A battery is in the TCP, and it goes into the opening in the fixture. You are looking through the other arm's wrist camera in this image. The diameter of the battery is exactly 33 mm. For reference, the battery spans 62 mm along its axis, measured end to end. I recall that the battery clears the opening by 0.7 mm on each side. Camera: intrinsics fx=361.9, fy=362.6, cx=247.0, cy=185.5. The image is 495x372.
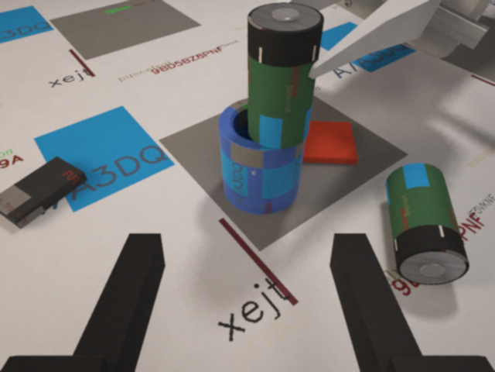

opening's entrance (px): (262, 120)
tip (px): (278, 129)
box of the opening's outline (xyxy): [232, 103, 293, 139]
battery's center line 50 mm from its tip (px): (283, 41)
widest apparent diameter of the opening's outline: 60 px
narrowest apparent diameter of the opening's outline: 36 px
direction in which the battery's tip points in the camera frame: [0.01, 0.69, 0.73]
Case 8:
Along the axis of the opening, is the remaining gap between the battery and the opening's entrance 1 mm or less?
yes
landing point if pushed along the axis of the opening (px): (278, 130)
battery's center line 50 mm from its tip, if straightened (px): (284, 41)
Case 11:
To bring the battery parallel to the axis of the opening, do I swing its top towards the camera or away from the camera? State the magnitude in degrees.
0 deg
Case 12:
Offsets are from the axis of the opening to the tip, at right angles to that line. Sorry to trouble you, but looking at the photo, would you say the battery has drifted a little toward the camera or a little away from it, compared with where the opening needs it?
toward
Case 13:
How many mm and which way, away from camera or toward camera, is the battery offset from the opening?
8.1 mm toward the camera.
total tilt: 0 deg
